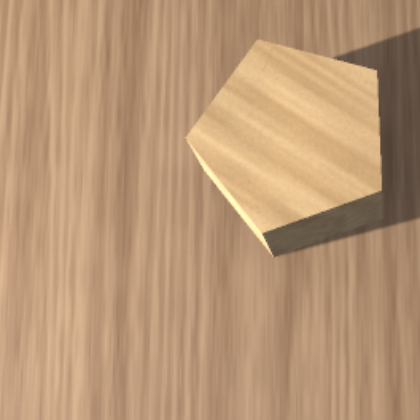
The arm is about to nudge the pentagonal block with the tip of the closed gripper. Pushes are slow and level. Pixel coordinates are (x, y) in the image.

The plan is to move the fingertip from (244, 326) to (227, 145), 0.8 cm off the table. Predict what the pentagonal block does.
It slides, and turns clockwise by about 25° (seen from above).
